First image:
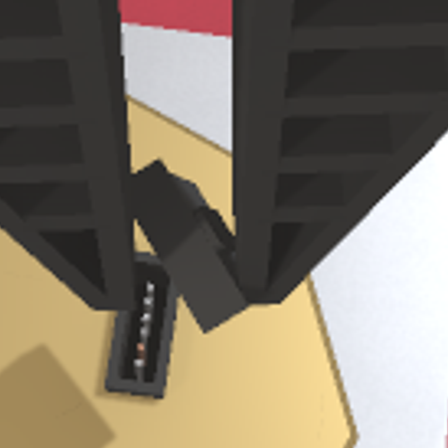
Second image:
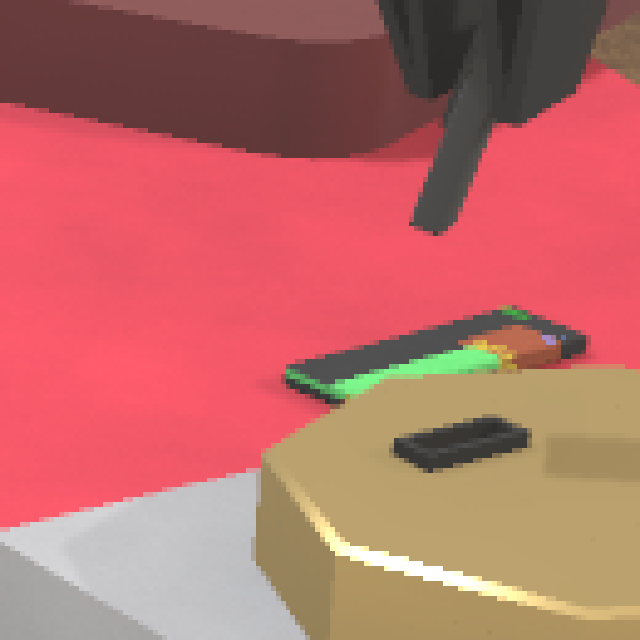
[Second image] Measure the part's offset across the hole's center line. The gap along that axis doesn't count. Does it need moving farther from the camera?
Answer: No.
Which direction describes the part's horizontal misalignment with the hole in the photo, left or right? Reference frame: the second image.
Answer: Left
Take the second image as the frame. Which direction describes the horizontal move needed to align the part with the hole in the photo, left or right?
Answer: Right
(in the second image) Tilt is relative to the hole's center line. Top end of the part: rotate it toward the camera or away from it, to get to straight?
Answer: Toward
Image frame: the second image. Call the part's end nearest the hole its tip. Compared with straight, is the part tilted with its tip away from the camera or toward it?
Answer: It's tilted with its tip toward the camera.
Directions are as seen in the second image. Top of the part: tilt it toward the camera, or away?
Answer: Toward
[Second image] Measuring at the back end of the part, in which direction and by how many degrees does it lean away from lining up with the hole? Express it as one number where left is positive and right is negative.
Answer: -16°
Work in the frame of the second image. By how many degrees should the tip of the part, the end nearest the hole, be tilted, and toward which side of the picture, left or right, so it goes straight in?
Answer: 16° to the right
